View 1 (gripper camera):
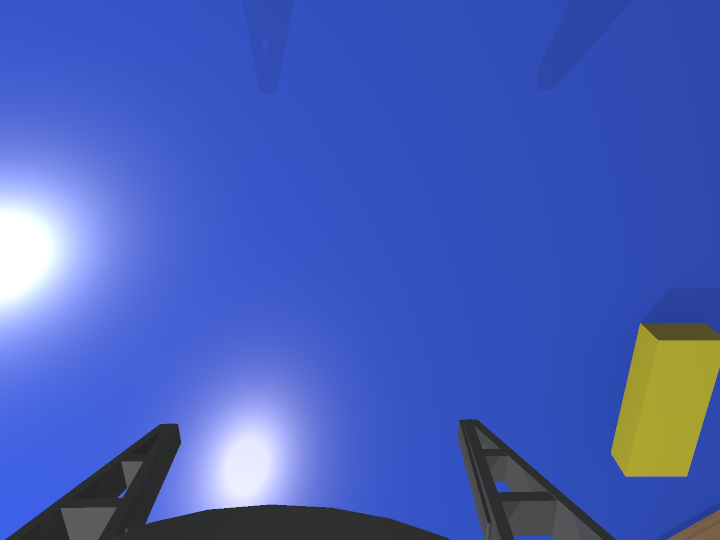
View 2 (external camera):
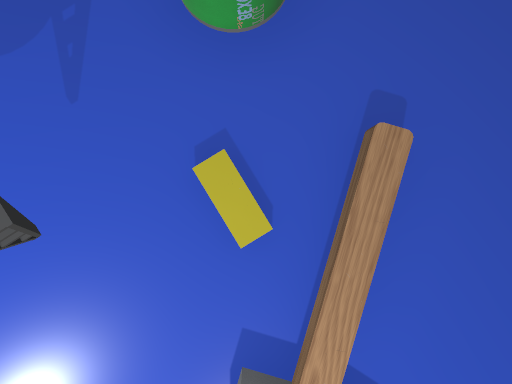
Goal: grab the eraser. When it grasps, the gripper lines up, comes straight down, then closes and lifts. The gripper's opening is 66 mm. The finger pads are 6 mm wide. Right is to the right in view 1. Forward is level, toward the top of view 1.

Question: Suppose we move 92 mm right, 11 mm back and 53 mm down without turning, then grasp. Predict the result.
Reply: A finger hits the eraser on the way in.

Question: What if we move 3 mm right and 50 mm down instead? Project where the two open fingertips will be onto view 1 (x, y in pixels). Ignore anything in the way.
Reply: (237, 331) and (441, 328)

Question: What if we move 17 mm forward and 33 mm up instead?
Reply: (109, 475) and (498, 469)
